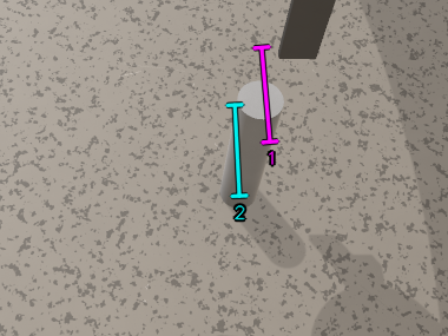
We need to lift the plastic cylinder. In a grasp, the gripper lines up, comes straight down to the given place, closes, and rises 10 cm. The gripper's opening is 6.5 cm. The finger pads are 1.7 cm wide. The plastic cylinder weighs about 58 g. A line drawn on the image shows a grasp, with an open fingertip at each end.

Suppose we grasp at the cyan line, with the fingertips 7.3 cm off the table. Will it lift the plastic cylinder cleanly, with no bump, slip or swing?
Yes
